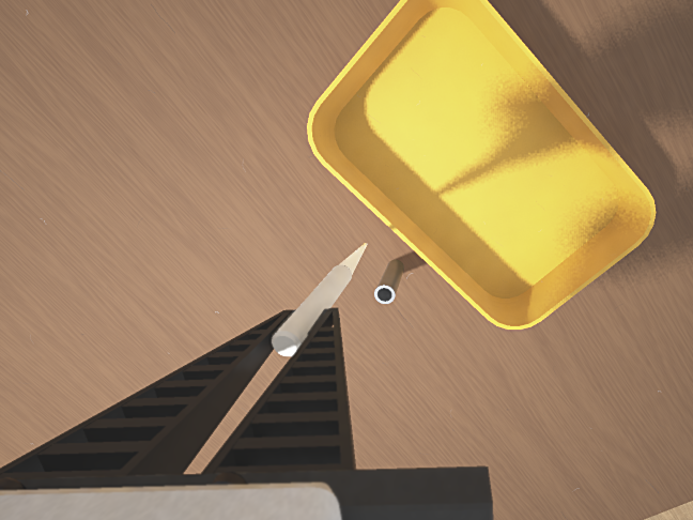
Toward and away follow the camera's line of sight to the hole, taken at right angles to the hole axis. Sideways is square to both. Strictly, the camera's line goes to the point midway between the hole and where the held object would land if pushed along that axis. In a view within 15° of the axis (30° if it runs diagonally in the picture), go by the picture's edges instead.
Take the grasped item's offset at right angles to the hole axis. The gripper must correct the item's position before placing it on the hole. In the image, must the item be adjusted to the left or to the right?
To the right

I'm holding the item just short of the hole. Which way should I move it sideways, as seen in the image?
Right.

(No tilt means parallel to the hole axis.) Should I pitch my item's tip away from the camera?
Yes.

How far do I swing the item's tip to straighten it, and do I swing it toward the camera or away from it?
2.2°, away from the camera

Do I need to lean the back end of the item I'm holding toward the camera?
Yes.

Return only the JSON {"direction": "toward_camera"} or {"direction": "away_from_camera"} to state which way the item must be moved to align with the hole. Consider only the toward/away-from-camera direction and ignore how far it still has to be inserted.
{"direction": "away_from_camera"}

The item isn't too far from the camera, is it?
No, it isn't.

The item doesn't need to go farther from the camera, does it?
Yes, it does.
